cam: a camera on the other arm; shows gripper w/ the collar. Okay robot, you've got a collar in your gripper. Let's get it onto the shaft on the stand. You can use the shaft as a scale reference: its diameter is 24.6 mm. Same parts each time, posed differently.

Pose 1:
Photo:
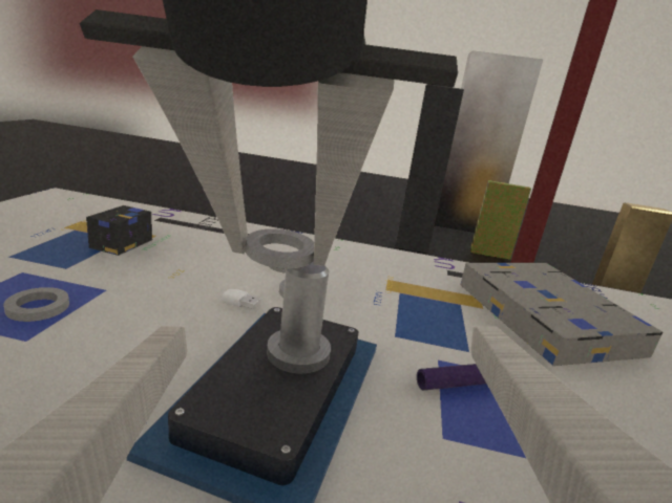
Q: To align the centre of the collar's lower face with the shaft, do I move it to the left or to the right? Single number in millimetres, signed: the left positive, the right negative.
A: -16
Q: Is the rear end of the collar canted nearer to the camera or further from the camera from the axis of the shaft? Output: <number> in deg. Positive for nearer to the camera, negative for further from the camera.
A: 2

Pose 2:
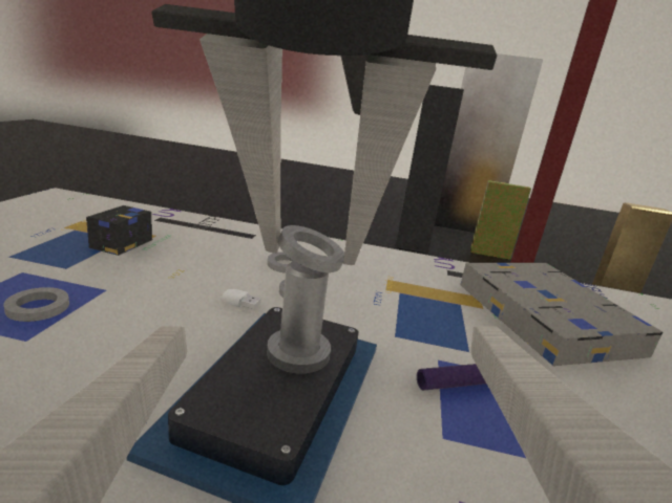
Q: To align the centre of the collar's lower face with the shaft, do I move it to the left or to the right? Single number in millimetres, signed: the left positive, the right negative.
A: 0
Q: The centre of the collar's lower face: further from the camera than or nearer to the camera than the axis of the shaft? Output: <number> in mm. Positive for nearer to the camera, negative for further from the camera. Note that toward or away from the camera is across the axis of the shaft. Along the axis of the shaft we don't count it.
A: -3
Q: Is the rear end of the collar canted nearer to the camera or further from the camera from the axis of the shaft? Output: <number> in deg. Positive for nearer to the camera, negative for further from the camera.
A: 2

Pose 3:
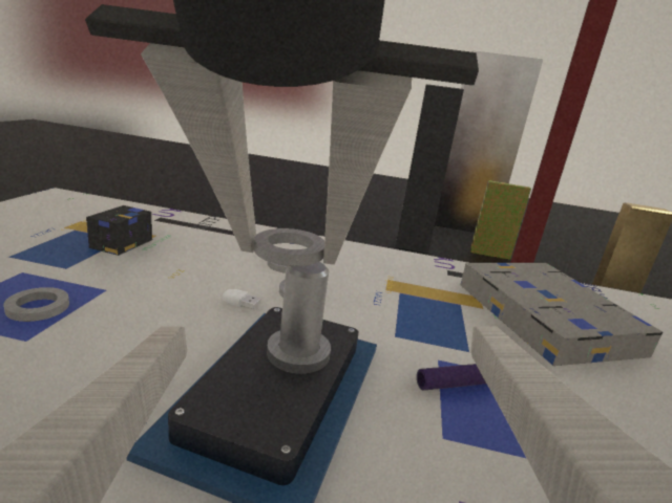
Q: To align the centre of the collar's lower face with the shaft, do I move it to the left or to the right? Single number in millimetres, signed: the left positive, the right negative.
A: -11
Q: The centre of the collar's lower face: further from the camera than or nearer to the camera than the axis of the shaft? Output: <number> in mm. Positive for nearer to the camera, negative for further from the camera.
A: 3
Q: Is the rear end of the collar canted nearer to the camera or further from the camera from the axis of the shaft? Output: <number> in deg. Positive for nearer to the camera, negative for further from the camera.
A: 0

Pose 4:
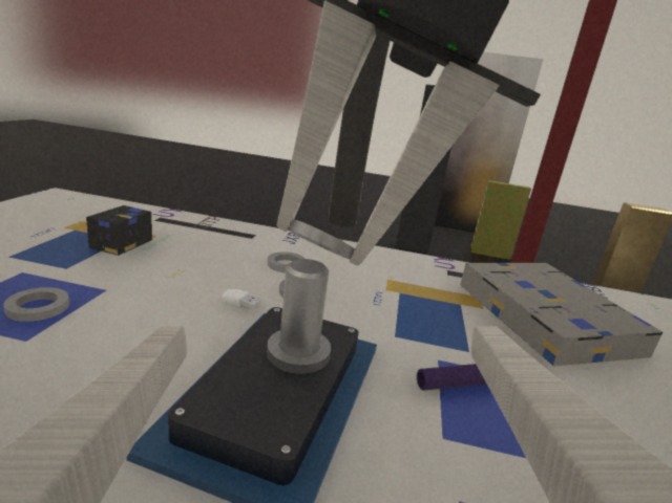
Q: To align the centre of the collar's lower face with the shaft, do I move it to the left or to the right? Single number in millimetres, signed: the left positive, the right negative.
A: 5
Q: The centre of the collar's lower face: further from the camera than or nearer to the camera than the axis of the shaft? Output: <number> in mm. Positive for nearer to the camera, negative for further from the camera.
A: -5
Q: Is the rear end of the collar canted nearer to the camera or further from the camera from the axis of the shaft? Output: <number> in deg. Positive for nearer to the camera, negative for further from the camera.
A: -23

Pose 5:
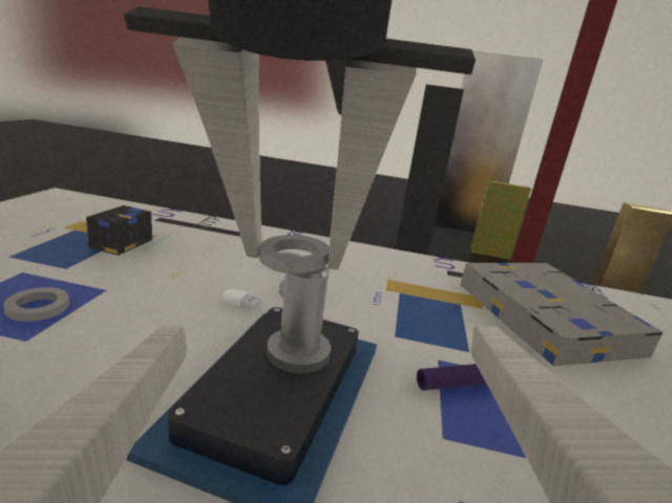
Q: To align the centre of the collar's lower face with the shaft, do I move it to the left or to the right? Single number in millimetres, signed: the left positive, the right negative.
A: -8
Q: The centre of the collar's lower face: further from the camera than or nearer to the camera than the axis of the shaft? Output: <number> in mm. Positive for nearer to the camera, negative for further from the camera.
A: 1
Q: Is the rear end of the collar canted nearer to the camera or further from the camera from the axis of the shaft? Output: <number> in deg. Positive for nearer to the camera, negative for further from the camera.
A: 1

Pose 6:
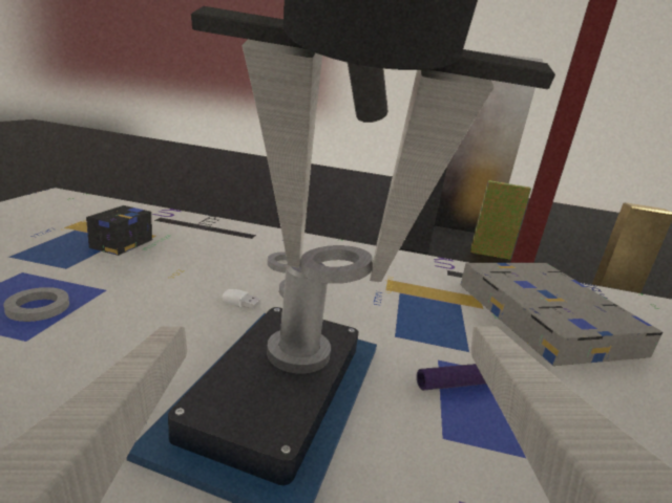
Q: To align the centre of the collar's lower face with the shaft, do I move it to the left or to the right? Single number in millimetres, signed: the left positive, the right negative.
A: 16
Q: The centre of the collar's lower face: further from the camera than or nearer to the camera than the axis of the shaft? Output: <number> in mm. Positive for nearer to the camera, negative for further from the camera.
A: 9
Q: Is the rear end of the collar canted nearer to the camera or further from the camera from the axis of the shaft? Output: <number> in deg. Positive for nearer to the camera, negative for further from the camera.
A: -1
